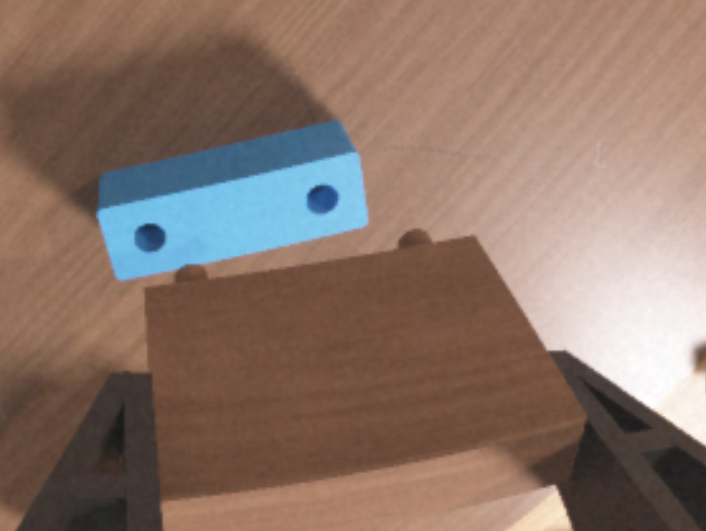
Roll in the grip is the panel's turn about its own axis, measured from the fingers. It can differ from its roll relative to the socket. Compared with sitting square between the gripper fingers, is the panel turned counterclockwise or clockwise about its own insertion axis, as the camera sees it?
Counterclockwise
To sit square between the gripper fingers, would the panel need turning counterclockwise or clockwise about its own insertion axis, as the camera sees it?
Clockwise
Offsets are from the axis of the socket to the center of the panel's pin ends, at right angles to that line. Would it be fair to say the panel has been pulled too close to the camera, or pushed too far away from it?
pulled
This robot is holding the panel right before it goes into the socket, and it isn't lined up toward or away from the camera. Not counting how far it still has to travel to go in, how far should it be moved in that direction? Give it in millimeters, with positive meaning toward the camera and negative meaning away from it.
-11.1 mm
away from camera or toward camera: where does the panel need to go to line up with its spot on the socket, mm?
away from camera, 11.1 mm
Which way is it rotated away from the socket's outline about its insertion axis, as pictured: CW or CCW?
CW
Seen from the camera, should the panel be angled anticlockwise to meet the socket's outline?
Yes
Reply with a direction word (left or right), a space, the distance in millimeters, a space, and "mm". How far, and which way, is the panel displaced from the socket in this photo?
right 8.4 mm
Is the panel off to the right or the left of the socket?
It's off to the right.
